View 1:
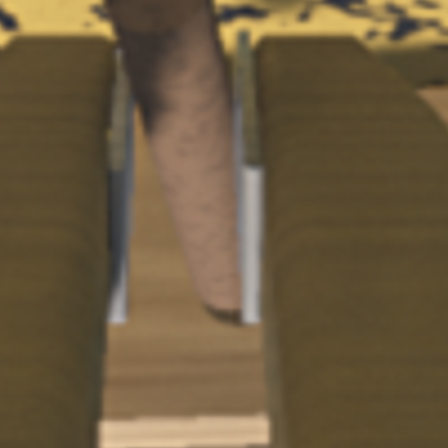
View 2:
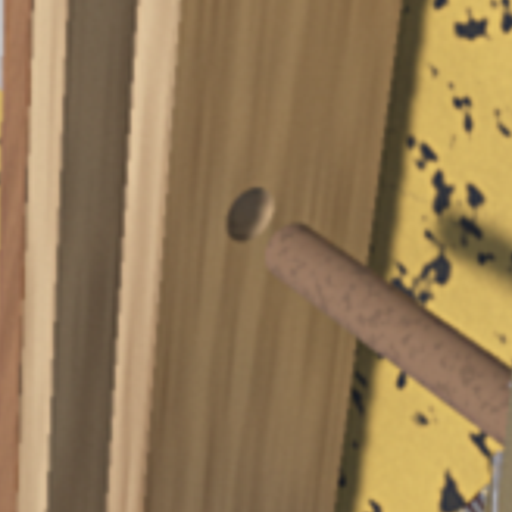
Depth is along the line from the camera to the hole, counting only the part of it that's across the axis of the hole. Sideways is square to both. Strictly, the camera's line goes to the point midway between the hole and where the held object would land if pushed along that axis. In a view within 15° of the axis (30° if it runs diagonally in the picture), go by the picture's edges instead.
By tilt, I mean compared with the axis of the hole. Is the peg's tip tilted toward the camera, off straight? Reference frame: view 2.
No.

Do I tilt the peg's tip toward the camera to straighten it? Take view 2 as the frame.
Yes.

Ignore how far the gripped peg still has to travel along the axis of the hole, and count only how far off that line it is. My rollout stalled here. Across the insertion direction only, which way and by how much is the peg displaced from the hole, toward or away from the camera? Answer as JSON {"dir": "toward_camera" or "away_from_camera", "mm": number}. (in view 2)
{"dir": "toward_camera", "mm": 2.8}

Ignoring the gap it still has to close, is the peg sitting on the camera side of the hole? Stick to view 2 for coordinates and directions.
Yes
